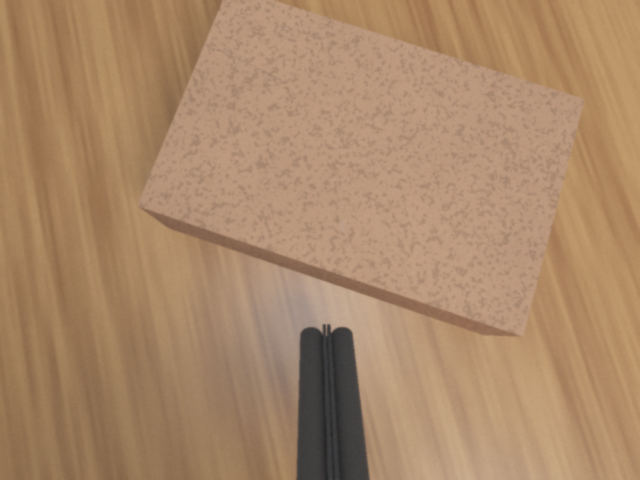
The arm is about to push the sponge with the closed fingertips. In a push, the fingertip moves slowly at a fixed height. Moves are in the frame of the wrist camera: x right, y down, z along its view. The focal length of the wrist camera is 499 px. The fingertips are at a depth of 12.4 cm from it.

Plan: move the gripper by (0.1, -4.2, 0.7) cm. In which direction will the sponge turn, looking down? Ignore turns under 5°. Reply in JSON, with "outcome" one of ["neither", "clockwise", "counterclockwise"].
{"outcome": "clockwise"}
